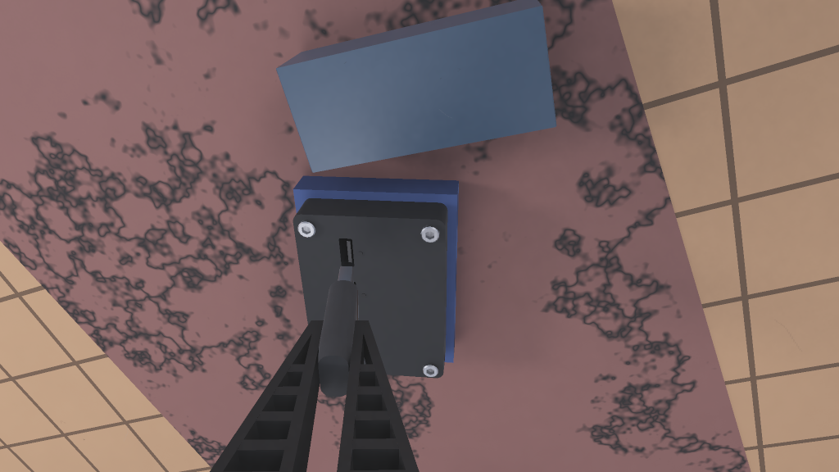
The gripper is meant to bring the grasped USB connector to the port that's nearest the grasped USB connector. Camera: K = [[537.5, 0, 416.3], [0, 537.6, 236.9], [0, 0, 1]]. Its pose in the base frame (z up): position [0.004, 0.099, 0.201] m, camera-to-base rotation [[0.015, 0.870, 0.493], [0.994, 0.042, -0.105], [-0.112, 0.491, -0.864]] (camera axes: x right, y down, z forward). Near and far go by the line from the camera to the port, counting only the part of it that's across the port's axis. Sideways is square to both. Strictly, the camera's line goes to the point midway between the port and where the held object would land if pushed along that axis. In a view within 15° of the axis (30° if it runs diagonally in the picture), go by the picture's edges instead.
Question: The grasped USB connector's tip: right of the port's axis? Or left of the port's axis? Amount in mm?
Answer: right, 4.1 mm
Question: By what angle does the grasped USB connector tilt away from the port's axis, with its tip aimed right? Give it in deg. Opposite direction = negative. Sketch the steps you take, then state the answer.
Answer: Tip at (347, 280)
30 mm back along its center line: (339, 338)
If it were straight, that would be at (325, 336)
The difference has a component of 14.1 px right
At about 3.33 px/mm, that's 14.1 / 3.33 = 4.2 mm
Its back end leans asin(4.2 / 30) = 8° that way, so its tip points left
Answer: -8
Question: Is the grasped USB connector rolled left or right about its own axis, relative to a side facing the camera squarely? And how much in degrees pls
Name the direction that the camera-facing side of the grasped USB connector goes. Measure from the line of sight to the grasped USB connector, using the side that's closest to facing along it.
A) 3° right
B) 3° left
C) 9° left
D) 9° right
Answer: C
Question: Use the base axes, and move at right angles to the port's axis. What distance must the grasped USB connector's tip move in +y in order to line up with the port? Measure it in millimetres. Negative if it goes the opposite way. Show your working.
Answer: Move right ≈ -4.1 mm, along [0.40, 0.92, 0.00]
Move away from the camera ≈ 3.7 mm, along [0.92, -0.40, 0.00]
y: -4.1 × 0.92 + 3.7 × -0.4 = -5.3 mm
Answer: -5.3
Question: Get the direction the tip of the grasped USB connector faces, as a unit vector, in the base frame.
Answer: [-0.03, -0.14, -0.99]
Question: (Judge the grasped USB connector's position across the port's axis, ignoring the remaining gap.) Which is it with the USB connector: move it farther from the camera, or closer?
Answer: Move it farther from the camera, 3.7 mm.
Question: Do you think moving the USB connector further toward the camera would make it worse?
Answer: Yes
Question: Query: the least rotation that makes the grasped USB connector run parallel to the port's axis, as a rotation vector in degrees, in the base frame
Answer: [8, -2, 0]
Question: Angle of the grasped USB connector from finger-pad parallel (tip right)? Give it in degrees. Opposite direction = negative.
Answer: 0
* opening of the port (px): (346, 252)
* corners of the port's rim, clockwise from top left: (338, 238), (352, 238), (354, 267), (341, 266)
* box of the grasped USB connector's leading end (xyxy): [340, 266, 354, 294]
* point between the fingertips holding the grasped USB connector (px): (340, 331)
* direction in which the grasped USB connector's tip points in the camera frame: [-0.03, -0.52, 0.86]
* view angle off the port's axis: 34°
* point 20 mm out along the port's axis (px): (333, 282)
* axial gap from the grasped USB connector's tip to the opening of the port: 21.1 mm
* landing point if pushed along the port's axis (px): (359, 249)
